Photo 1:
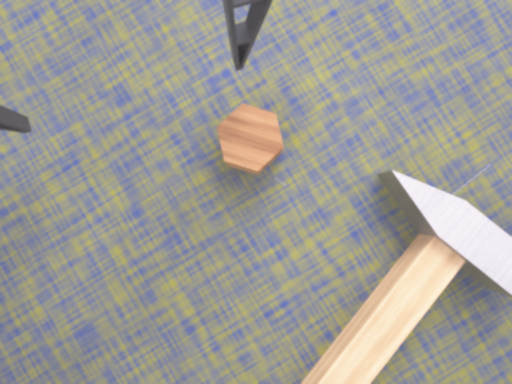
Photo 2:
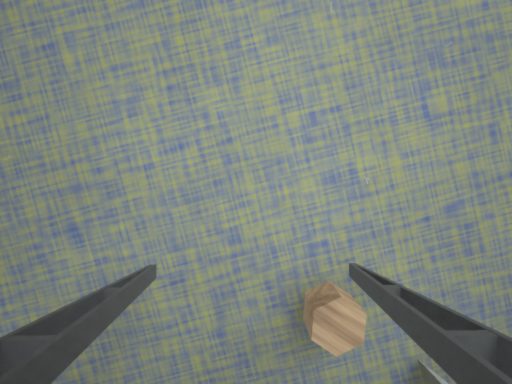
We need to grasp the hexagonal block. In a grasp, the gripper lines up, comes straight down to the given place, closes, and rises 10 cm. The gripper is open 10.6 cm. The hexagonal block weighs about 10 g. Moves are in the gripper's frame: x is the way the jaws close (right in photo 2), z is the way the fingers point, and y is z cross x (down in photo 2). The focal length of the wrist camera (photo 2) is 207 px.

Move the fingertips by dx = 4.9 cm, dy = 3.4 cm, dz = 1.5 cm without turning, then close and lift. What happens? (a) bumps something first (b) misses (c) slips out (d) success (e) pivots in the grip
d
